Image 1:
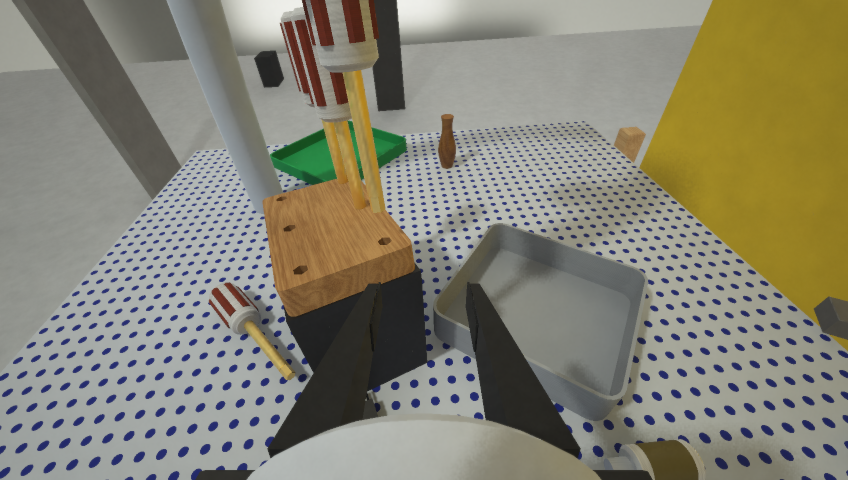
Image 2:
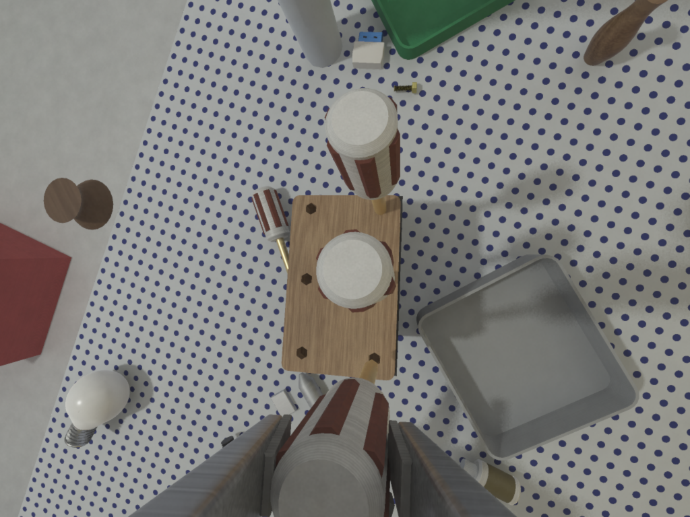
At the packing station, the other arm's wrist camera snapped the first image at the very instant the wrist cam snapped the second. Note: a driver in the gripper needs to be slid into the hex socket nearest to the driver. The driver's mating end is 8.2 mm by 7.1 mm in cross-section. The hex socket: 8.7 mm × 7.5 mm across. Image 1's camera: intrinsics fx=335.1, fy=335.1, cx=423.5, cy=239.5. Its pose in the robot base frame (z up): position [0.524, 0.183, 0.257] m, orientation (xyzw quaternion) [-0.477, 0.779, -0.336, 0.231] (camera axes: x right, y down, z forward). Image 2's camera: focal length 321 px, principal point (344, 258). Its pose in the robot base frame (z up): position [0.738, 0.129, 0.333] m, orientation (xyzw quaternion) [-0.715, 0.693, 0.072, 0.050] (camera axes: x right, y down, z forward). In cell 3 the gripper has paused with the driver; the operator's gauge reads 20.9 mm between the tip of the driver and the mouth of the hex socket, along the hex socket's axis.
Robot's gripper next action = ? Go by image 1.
It's lined up and straight, so push it straight in.
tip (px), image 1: (378, 210)
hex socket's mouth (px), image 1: (384, 241)
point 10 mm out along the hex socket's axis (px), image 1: (381, 226)
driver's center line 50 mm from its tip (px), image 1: (360, 116)
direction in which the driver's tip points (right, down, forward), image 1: [0.09, 0.82, 0.57]
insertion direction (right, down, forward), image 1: [0.10, 0.82, 0.57]
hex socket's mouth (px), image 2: (374, 359)
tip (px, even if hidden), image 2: (371, 366)
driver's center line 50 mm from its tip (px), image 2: (362, 392)
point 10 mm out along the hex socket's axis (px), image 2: (373, 362)
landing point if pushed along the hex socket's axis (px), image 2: (374, 359)
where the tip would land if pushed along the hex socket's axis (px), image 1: (384, 241)
